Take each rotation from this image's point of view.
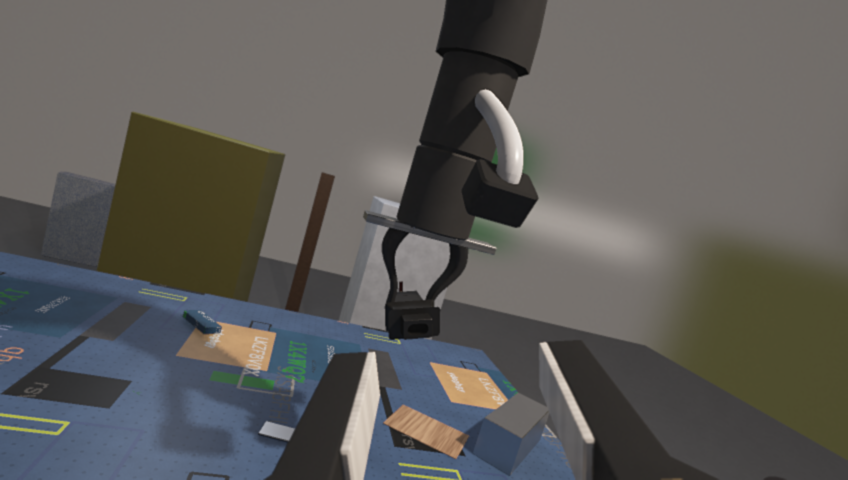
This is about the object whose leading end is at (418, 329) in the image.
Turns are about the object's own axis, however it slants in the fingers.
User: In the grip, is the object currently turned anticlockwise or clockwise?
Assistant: Anticlockwise
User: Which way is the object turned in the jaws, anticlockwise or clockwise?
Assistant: Anticlockwise
